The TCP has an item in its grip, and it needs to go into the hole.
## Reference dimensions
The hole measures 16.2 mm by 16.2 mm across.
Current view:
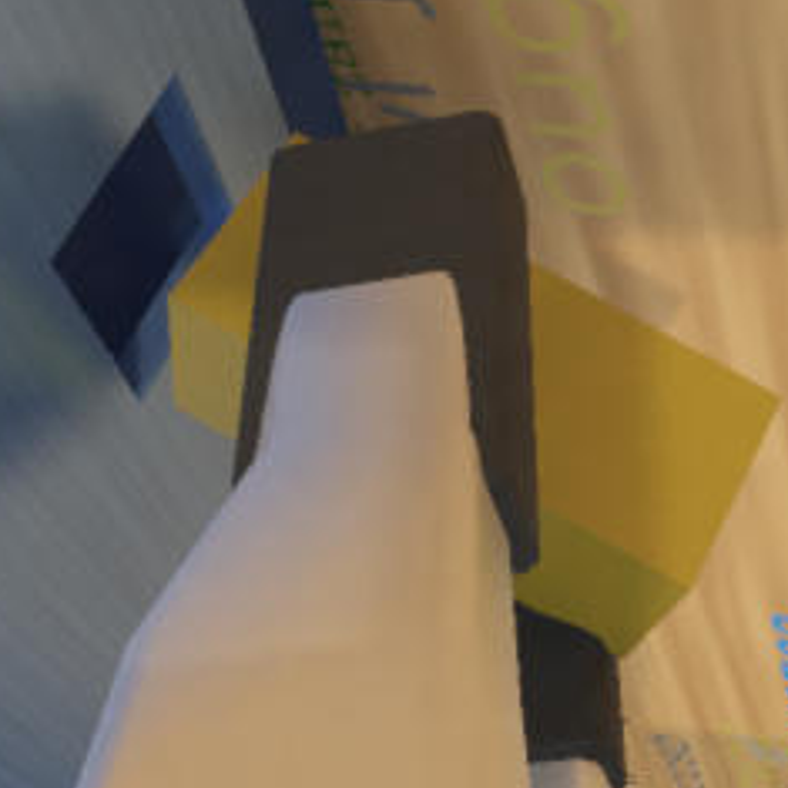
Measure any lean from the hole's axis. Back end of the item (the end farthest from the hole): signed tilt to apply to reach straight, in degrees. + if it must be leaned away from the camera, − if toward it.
-12.4°
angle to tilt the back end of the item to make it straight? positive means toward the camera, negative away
+12.4°
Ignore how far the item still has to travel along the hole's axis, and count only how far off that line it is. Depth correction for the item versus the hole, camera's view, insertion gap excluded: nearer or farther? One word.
nearer
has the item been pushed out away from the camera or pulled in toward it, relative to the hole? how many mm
pushed out away from the camera, 1.2 mm
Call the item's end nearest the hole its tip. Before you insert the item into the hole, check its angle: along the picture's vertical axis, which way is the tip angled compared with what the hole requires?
Up
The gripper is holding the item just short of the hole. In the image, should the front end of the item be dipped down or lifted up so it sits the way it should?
down
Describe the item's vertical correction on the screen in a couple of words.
Move it up
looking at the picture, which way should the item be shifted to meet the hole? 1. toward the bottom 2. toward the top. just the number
2
